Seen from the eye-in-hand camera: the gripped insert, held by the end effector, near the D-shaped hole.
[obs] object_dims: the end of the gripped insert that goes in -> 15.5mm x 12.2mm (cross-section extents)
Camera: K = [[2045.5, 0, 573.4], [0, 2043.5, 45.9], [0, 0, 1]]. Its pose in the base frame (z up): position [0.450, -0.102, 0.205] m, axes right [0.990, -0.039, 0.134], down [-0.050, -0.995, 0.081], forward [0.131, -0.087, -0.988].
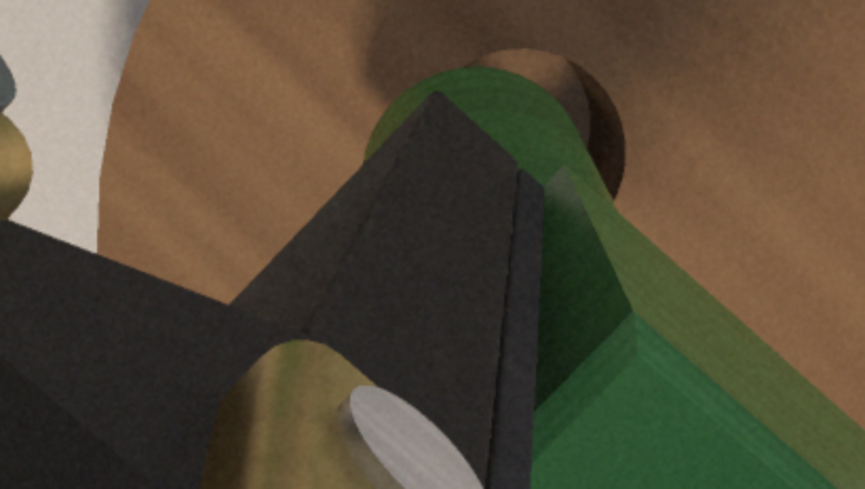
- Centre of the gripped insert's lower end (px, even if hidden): [472, 169]
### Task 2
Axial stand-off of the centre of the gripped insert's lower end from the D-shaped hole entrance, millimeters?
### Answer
Unclear from nearly end-on: roughly 0 to 14 mm. A look from the side would help.
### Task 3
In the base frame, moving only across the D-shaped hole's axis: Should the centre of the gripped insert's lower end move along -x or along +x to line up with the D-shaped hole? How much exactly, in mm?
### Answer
+x, 4.2 mm
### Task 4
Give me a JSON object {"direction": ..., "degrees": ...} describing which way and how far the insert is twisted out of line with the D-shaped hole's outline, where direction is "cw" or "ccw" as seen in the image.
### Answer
{"direction": "ccw", "degrees": 2}
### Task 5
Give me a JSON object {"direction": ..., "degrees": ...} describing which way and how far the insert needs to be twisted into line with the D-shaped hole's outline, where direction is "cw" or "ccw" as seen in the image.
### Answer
{"direction": "cw", "degrees": 2}
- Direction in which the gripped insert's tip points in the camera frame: [-0.15, -0.26, 0.95]
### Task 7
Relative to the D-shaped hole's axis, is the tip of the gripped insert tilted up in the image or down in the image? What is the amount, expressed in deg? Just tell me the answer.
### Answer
Up, 10 degrees
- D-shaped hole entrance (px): [521, 154]
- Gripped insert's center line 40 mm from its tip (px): [553, 416]
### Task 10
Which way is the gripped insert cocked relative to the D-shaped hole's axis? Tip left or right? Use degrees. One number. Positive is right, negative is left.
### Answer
-1
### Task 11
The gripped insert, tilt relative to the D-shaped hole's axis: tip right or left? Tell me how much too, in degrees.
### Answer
Left, 1 degree
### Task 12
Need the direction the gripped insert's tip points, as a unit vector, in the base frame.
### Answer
[-0.01, 0.18, -0.98]
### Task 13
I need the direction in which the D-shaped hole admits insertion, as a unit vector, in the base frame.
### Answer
[0.00, 0.00, -1.00]
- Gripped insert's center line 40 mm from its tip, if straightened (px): [539, 280]
